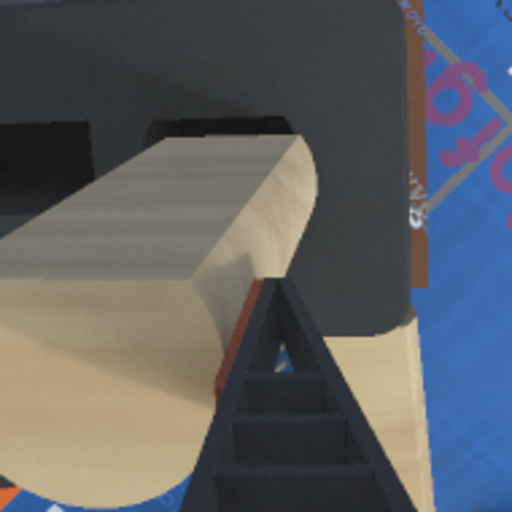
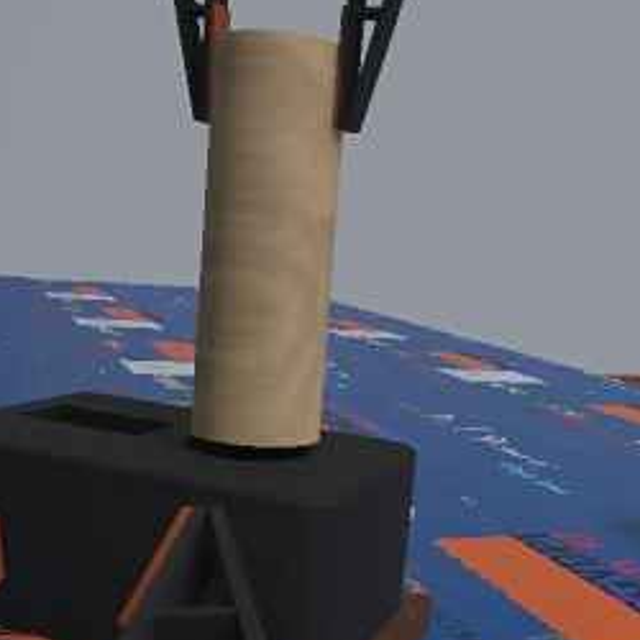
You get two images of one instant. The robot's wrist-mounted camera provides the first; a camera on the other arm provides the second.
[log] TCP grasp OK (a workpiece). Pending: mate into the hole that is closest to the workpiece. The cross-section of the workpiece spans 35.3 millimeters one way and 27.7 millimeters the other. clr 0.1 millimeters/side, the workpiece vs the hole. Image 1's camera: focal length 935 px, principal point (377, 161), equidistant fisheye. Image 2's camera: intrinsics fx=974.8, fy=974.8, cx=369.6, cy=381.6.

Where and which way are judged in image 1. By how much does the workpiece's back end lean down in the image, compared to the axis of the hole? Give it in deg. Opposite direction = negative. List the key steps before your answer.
Tip at (234, 182)
50 mm back along its center line: (180, 242)
If it were straight, that would be at (189, 254)
The difference has a component of 12.0 px up in the image
At about 5.88 px/mm, that's 12.0 / 5.88 = 2.0 mm
Its back end leans asin(2.0 / 50) = 2° that way, so its tip points down in the image
So: -2
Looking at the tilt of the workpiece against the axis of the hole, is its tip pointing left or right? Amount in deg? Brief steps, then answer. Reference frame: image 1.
Tip at (234, 182)
50 mm back along its center line: (180, 242)
If it were straight, that would be at (189, 254)
The difference has a component of 7.8 px left
At about 5.99 px/mm, that's 7.8 / 5.99 = 1.3 mm
Its back end leans asin(1.3 / 50) = 1° that way, so its tip points right
So: right, 1 deg
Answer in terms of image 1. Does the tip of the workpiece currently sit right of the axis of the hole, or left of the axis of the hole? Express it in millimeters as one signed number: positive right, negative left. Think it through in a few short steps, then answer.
Tip at (234, 182), hole at (220, 164)
Gap along the axis ≈ 4.3 mm
Pushed straight in, it lands at (237, 178)
Its miss has a component of 17.1 px right
Scale that way ≈ 4.51 px/mm
Offset = 17.1 / 4.51 = 3.8 mm
So: 3.8
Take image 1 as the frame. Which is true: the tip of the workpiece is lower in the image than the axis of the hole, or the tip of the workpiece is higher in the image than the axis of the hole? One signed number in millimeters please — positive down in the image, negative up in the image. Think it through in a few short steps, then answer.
Tip at (234, 182), hole at (220, 164)
Gap along the axis ≈ 4.3 mm
Pushed straight in, it lands at (237, 178)
Its miss has a component of 13.9 px down in the image
Scale that way ≈ 4.48 px/mm
Offset = 13.9 / 4.48 = 3.1 mm
So: 3.1
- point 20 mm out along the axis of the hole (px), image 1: (203, 185)
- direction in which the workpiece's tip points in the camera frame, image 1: [0.03, -0.17, 0.98]
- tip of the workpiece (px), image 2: (255, 434)
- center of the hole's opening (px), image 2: (247, 445)
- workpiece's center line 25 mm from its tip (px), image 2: (261, 344)
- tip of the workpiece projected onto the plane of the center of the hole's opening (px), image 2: (254, 449)
